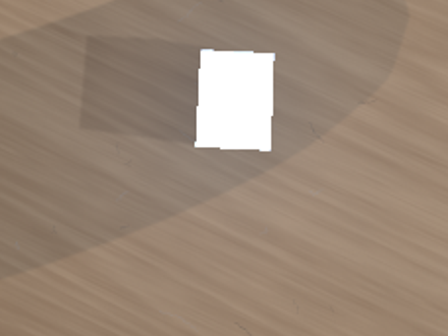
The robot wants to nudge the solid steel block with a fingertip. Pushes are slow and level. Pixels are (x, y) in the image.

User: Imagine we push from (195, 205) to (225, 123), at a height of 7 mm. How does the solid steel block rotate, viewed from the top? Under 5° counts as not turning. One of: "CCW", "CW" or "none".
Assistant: none
